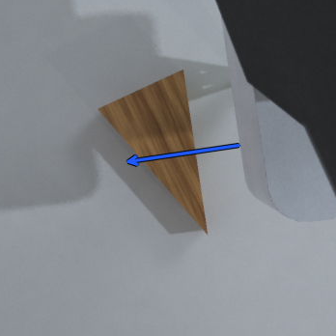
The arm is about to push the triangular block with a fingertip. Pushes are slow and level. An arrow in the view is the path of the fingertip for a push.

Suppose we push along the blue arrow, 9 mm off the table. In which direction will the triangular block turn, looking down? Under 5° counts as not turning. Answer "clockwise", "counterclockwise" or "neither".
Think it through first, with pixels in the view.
The push goes from [238, 145] to [128, 161].
In the view, it goes mostly left.
The center of mass is at [162, 137].
The push's line passes below the center of mass.
Pushing left, below the center of mass, turns it clockwise.
Answer: clockwise
